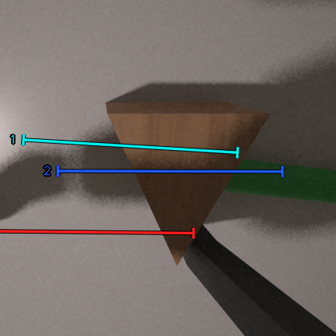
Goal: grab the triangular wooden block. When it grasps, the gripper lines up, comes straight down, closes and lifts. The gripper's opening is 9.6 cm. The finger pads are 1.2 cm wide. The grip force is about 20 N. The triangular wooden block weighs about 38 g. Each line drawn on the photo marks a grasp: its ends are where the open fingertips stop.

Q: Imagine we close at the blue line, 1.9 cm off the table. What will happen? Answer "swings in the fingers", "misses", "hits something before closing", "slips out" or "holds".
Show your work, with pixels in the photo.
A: Open fingertips: [57, 171] and [282, 171]
Way in: clear.
The fingers overlap it by 1.7 cm from their tips.
Width at the pads: 3.6 cm
Once gripped, the pads press on it about 25° from head-on.
Weight: about 38 g
Center of mass: [173, 156], 0.6 cm horizontally from the middle of where it's gripped
The pads can hold that.
Answer: holds
